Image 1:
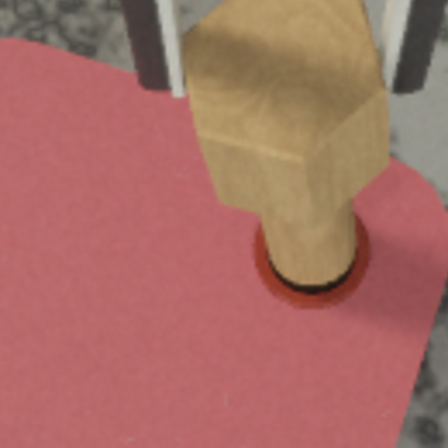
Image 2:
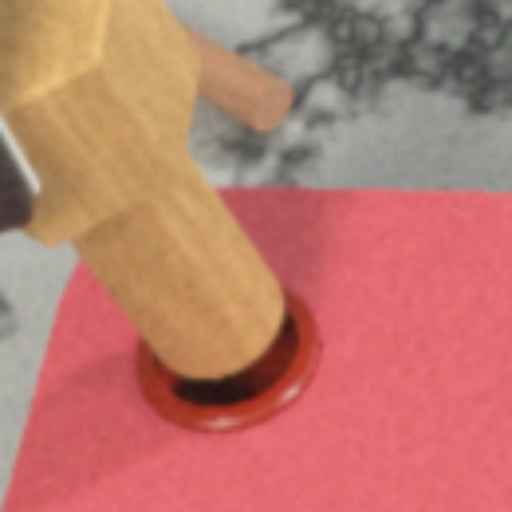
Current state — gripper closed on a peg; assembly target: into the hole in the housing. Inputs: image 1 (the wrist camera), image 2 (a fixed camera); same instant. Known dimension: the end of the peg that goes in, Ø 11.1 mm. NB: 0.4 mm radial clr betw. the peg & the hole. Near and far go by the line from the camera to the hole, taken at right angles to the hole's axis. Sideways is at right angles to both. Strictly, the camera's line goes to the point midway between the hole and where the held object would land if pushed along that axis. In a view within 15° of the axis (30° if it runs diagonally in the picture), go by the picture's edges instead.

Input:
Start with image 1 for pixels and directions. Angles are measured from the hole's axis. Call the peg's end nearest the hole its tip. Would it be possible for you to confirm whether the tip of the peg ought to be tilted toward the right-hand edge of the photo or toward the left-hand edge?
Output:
It ought to be tilted toward the left-hand edge.
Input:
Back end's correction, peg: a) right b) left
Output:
a
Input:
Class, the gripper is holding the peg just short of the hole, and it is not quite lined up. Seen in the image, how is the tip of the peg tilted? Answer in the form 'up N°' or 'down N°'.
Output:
down 10°
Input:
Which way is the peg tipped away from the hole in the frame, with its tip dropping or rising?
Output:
dropping
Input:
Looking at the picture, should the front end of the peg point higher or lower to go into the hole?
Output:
higher
